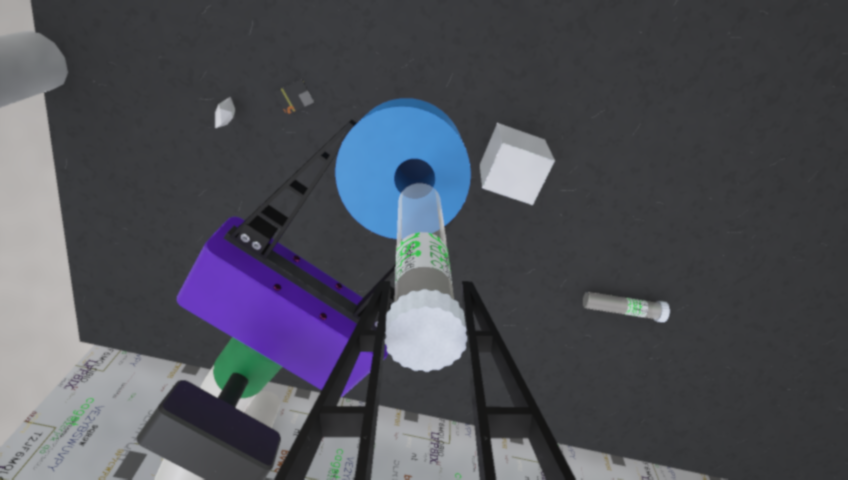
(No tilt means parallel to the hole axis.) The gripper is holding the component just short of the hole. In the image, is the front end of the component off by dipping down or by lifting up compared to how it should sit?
up

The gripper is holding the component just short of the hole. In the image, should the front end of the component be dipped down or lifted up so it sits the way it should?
down

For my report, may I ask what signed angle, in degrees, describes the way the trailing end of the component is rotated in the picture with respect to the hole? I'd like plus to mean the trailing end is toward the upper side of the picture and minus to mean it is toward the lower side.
-9°

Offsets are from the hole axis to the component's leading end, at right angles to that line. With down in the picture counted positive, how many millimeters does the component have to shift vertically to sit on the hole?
-4.8 mm

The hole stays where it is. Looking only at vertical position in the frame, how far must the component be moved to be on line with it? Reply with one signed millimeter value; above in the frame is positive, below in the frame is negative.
+4.8 mm

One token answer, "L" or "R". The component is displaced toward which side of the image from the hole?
R

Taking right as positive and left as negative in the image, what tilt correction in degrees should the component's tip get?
2°
